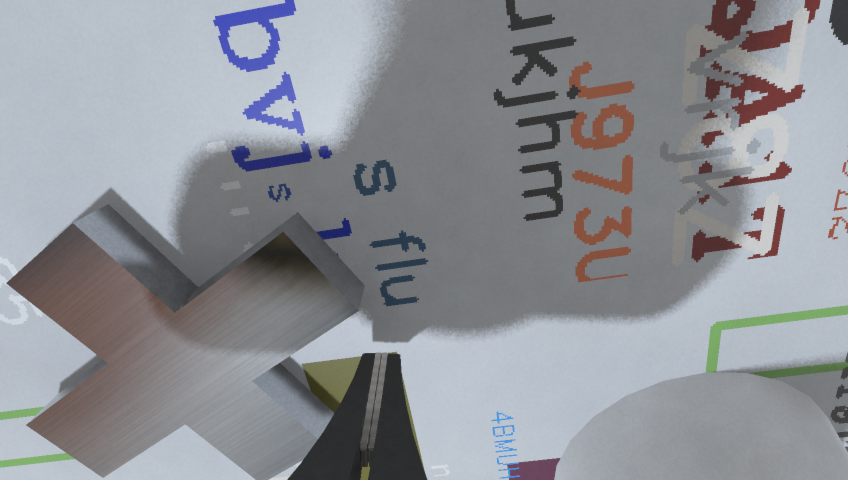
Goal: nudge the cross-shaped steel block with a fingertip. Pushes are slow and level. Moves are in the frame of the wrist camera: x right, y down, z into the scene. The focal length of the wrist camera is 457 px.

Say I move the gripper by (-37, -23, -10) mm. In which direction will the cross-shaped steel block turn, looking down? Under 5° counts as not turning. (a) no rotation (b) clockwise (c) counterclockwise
c
